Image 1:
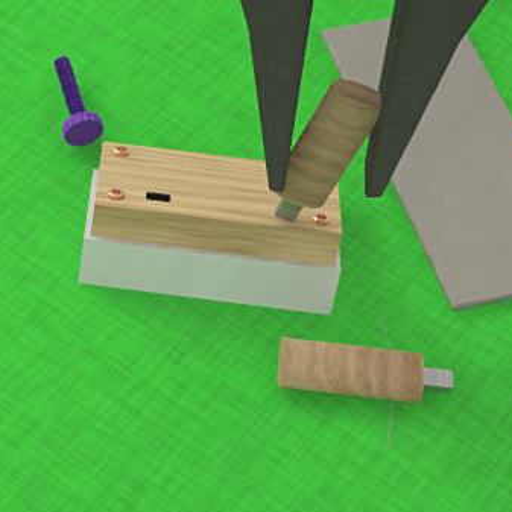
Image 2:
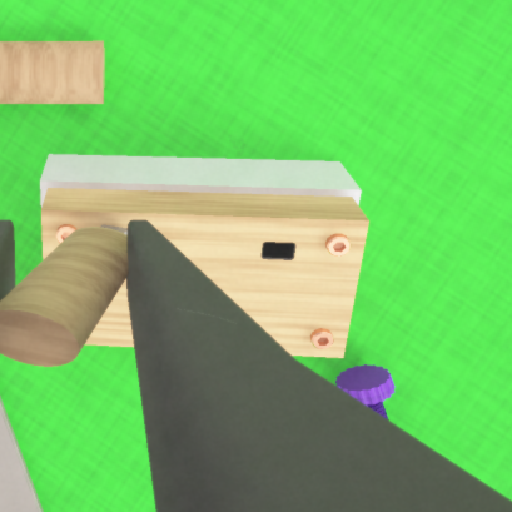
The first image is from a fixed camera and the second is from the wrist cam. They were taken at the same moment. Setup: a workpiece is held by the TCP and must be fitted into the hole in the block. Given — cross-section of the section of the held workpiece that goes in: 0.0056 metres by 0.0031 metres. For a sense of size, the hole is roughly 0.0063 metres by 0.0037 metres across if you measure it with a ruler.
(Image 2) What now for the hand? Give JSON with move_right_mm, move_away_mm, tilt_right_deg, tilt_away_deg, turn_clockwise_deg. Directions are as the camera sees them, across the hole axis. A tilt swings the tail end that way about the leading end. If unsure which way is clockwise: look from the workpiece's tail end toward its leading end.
{"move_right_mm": 32.6, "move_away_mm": 10.5, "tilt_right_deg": 11, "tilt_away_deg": 14, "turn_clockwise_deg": -1}

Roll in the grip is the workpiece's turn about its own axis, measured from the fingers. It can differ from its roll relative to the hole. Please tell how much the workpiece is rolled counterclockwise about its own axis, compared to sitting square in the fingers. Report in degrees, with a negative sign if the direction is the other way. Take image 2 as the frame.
-2.8
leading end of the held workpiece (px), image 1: (284, 215)
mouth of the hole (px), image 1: (158, 197)
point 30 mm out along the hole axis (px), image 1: (174, 99)
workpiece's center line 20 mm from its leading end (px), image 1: (316, 164)
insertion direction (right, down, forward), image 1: [-0.05, 0.79, 0.62]
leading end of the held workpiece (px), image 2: (114, 232)
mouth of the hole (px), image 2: (278, 251)
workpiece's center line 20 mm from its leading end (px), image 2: (85, 268)
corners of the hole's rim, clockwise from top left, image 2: (263, 242), (294, 243), (292, 259), (262, 258)
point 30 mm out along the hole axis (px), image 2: (319, 353)
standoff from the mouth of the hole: 1.0 mm
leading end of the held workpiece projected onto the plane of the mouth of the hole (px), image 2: (114, 230)
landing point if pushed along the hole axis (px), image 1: (283, 219)
